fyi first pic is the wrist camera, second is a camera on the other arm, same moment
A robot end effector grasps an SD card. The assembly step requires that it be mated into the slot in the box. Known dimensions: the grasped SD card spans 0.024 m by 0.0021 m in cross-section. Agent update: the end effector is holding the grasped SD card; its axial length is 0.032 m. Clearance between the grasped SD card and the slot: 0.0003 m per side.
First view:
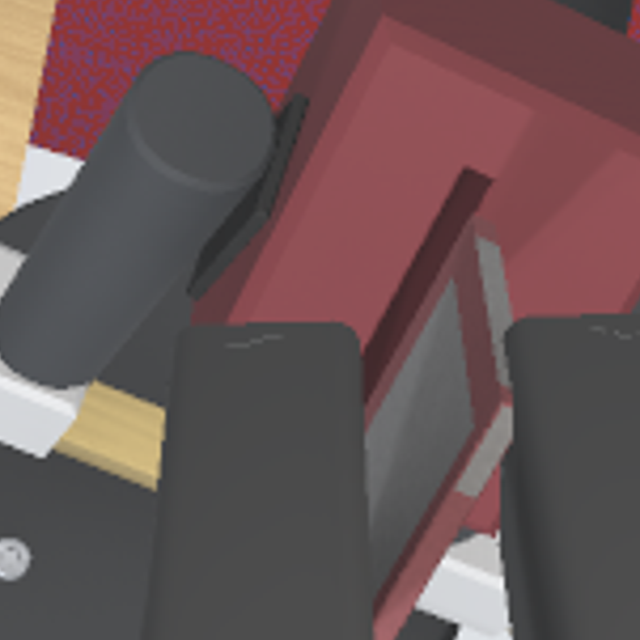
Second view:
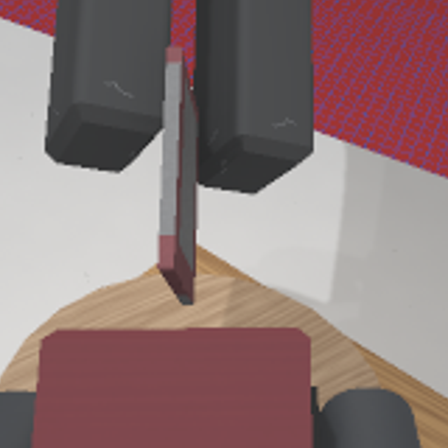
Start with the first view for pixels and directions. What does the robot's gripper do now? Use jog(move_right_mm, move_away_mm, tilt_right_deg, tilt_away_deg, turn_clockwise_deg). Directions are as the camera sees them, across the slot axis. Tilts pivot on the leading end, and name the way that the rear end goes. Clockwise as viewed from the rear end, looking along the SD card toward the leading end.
jog(0.1, 0.1, 0, 0, 0)
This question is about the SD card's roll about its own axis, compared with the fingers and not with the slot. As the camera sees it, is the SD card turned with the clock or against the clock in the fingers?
with
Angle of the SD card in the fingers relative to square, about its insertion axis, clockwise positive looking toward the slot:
+27°
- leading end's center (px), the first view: x=415, y=339
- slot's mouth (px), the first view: x=412, y=295
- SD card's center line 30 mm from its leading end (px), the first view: x=433, y=530
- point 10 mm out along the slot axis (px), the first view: x=417, y=348
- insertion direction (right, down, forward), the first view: [-0.02, -0.51, 0.86]
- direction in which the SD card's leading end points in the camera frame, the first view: [-0.02, -0.51, 0.86]
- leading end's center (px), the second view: x=177, y=289
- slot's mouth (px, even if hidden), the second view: x=176, y=348
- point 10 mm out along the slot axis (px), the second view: x=179, y=278
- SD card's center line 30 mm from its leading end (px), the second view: x=184, y=97
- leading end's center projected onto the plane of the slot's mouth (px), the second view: x=175, y=349
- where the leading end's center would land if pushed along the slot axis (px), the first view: x=411, y=295
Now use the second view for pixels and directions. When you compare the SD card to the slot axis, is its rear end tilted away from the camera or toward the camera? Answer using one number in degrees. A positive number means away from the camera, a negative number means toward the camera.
0
